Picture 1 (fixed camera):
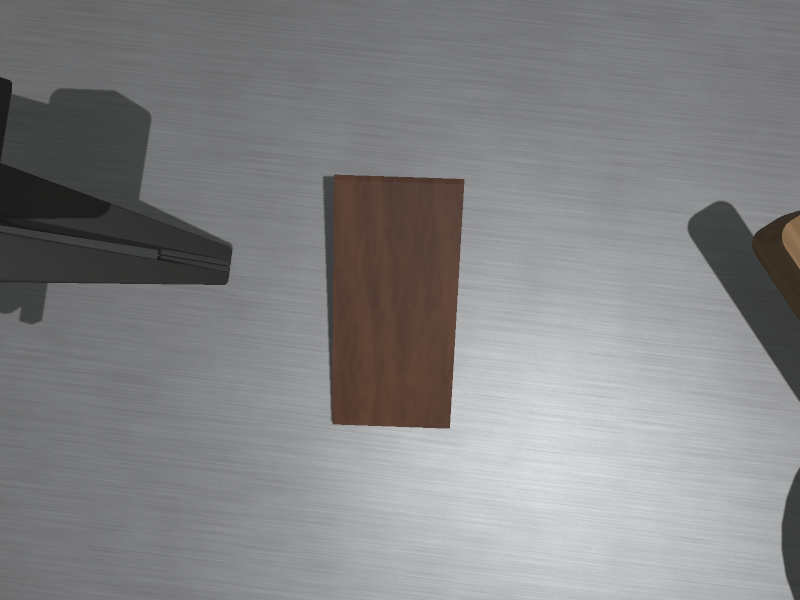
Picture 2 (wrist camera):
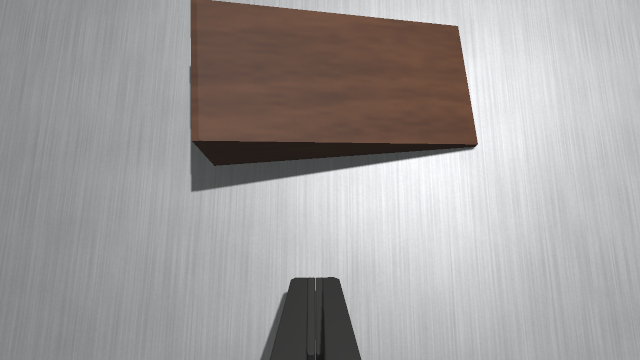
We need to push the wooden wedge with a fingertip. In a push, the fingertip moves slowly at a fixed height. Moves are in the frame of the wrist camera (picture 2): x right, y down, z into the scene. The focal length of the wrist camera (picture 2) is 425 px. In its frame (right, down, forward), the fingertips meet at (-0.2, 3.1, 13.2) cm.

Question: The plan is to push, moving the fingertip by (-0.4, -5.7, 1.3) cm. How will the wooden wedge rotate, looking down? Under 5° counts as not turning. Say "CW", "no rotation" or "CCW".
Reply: no rotation
